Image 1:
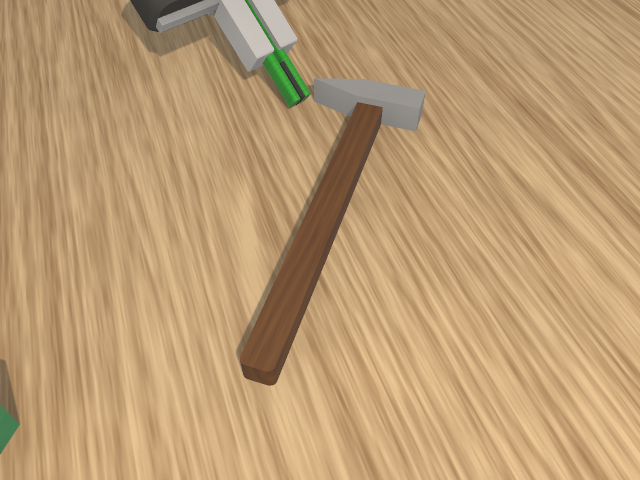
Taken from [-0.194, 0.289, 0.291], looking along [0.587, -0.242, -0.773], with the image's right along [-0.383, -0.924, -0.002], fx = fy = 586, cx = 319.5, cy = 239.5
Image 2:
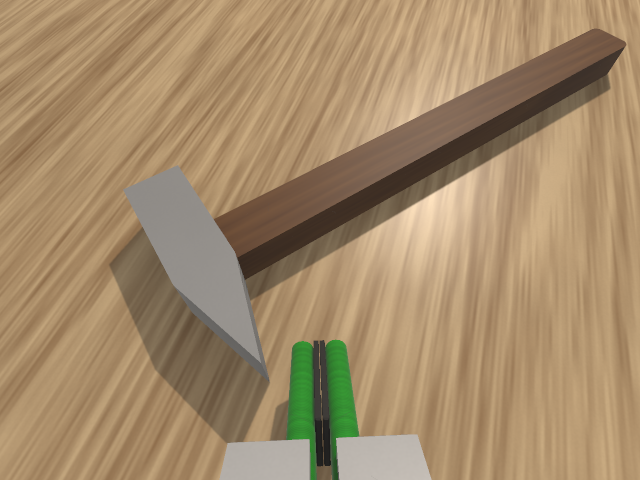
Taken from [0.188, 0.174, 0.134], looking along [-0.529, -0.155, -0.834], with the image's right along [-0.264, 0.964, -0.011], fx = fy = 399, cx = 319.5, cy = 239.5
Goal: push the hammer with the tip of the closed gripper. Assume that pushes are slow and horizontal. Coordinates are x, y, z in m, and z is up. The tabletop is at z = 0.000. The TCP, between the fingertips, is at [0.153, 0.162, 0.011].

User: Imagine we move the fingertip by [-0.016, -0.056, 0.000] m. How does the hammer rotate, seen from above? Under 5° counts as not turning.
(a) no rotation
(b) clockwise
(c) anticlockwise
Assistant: b
